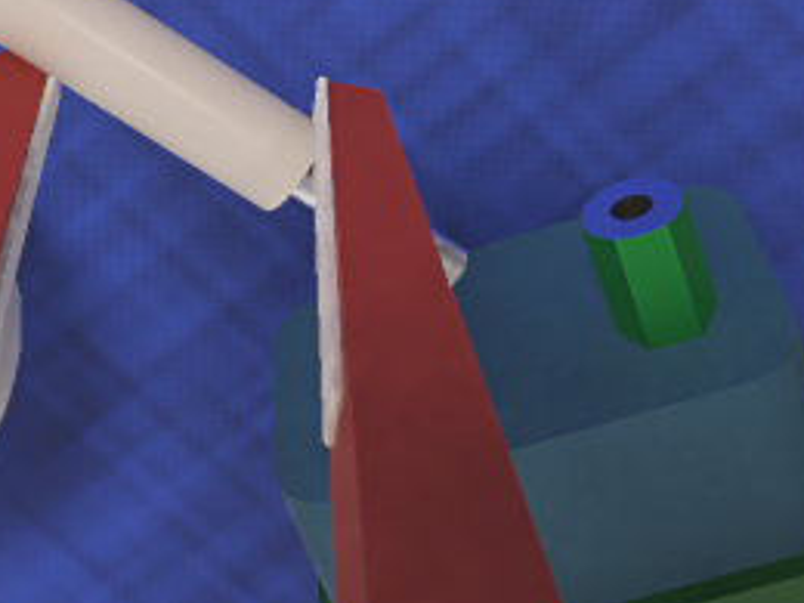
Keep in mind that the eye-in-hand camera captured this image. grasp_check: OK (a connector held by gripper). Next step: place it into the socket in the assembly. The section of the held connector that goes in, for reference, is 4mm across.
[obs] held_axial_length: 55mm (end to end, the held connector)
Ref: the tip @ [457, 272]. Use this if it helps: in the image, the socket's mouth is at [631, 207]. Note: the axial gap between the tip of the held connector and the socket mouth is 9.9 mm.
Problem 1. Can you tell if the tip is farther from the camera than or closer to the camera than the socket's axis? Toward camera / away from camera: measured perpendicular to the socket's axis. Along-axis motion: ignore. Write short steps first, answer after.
Tip at [457, 272], socket at [631, 207]
Gap along the axis ≈ 9.9 mm
Pushed straight in, it lands at [491, 361]
Its miss has a component of 103.0 px closer to the camera
Scale that way ≈ 6.27 px/mm
Offset = 103.0 / 6.27 = 16.4 mm
Final answer: Closer
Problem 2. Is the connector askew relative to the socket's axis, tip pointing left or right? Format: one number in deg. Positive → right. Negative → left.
34
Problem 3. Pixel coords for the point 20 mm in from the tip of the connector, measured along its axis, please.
[271, 154]
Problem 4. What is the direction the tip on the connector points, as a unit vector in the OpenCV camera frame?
[0.81, 0.54, 0.23]
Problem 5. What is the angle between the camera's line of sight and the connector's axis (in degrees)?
65
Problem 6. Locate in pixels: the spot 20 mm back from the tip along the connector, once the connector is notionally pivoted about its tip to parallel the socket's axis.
[384, 79]
